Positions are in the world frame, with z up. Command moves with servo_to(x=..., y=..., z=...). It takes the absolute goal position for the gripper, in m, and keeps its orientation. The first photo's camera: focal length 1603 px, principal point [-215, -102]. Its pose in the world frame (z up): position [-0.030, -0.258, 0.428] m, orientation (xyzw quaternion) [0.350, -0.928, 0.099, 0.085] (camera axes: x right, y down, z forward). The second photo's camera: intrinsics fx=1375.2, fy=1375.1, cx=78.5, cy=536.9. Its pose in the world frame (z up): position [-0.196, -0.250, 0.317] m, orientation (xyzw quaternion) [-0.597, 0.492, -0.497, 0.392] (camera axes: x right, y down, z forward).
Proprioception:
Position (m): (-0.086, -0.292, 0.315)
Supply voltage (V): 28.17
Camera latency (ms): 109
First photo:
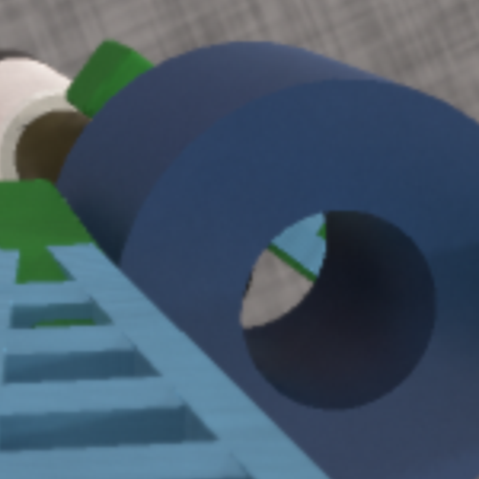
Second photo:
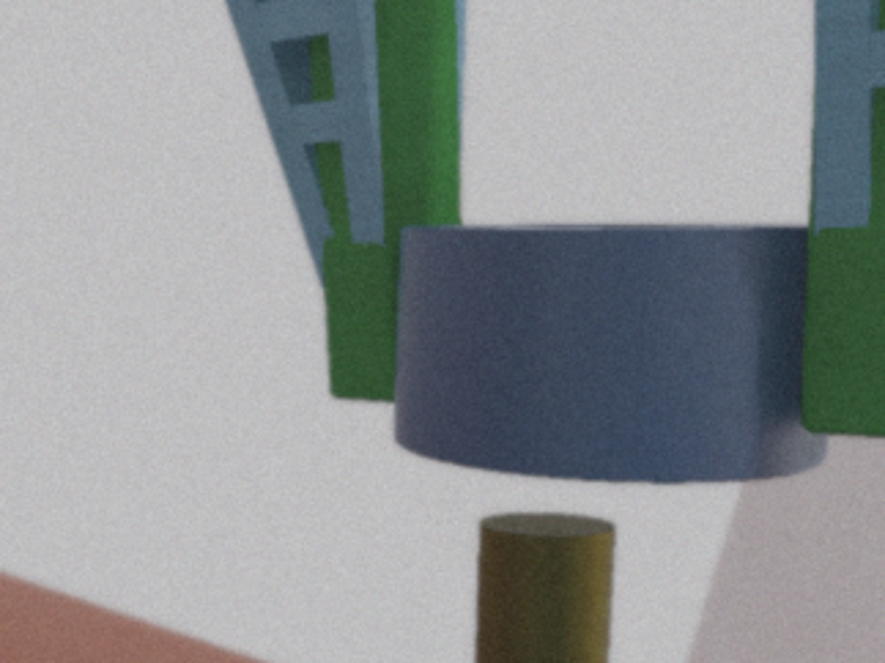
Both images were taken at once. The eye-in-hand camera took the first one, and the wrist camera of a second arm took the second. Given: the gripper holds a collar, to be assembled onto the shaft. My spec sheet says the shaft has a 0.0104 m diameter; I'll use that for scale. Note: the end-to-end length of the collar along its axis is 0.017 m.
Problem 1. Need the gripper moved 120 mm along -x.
servo_to(x=-0.206, y=-0.292, z=0.315)
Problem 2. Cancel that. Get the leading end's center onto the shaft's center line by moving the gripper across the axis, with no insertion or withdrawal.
servo_to(x=-0.087, y=-0.288, z=0.314)
